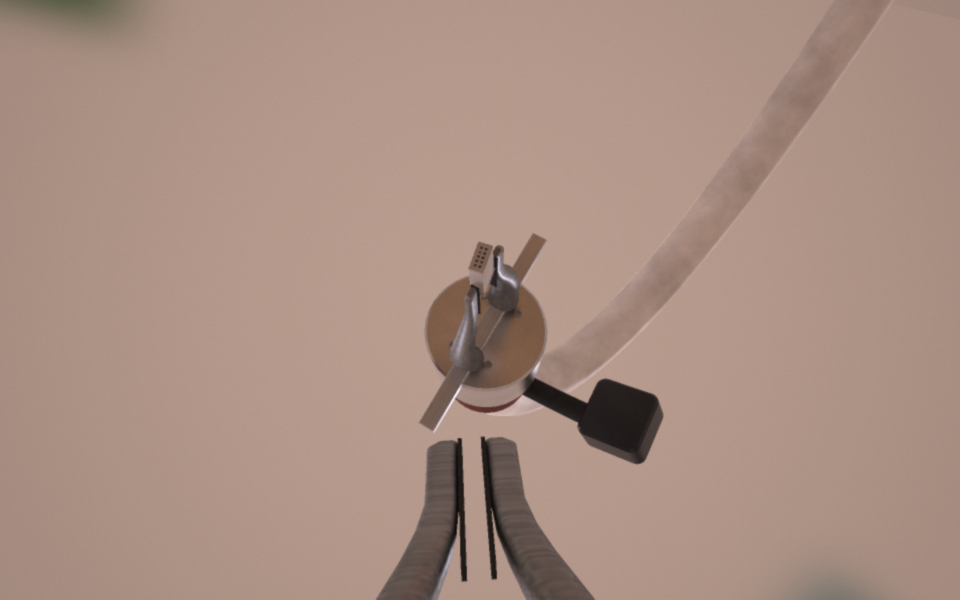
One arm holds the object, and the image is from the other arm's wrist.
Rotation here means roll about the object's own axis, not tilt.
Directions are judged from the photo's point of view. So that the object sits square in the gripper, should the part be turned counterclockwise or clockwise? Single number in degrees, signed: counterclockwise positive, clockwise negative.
-11
